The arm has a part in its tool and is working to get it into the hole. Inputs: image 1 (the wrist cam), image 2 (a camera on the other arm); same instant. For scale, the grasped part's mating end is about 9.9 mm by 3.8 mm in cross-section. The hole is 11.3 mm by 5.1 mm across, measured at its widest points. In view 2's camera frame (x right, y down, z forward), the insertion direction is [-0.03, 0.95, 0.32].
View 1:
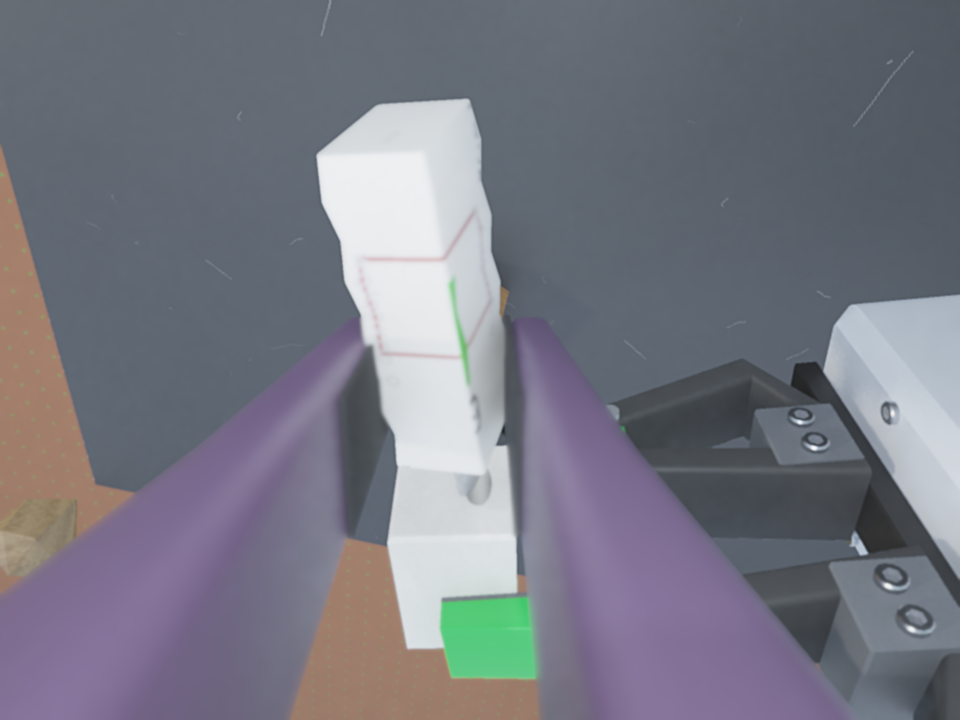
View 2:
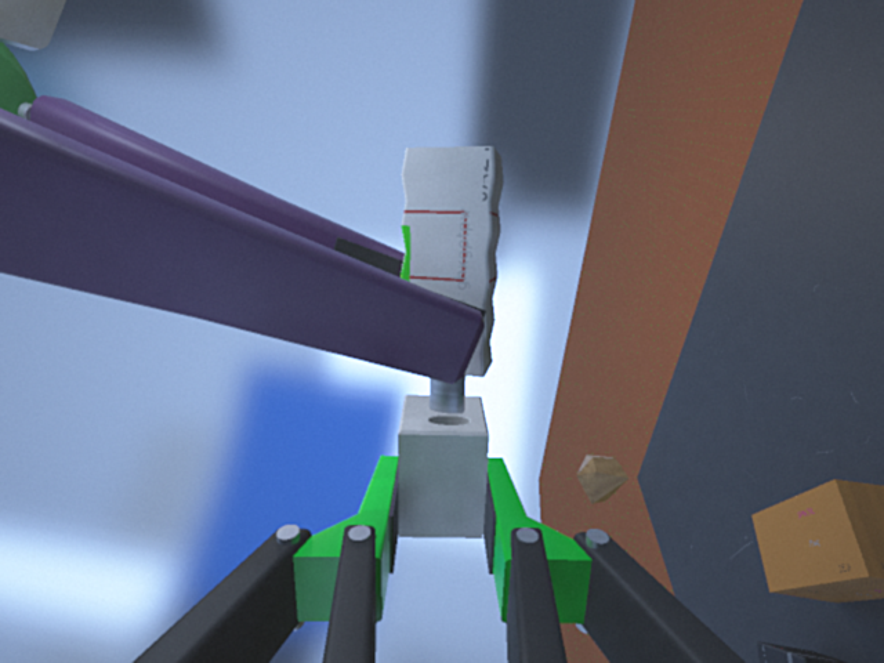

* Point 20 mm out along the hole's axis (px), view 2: (451, 350)
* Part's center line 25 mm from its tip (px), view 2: (449, 320)
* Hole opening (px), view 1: (478, 481)
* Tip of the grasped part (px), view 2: (446, 410)
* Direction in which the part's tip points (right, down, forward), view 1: [0.13, 0.80, 0.58]
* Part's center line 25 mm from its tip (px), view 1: (447, 370)
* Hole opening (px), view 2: (449, 419)

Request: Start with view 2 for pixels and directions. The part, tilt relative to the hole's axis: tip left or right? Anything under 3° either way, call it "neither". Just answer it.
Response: neither
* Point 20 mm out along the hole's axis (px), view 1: (473, 399)
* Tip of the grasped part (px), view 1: (469, 477)

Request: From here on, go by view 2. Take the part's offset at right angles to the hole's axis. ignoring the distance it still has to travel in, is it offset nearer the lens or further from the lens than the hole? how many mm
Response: further from the lens, 1.5 mm

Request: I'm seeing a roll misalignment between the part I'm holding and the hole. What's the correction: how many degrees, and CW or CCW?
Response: 15° CCW
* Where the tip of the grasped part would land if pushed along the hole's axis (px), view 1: (470, 485)

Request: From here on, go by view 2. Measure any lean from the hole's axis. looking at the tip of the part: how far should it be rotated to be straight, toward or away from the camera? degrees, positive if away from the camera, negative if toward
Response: +5°
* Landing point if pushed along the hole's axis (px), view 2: (446, 417)

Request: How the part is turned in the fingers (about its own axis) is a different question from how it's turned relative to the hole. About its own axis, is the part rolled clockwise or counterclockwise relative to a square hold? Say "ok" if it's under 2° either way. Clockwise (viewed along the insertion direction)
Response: Clockwise

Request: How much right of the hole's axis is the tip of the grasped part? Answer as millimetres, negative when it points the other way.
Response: -0.8

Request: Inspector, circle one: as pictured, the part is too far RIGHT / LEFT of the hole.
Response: Left
